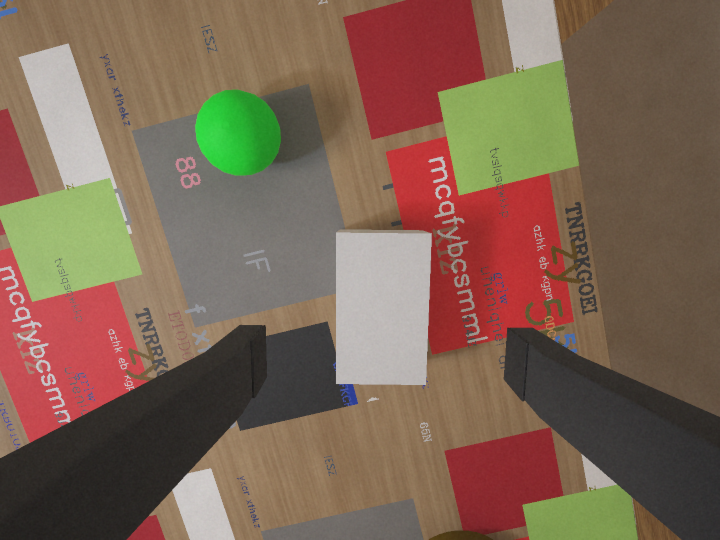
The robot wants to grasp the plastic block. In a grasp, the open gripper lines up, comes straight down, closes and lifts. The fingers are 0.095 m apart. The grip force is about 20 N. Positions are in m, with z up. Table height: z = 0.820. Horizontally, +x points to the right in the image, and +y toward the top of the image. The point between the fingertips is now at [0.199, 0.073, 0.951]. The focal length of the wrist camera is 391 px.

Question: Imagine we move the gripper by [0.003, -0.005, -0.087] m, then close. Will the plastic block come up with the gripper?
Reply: No
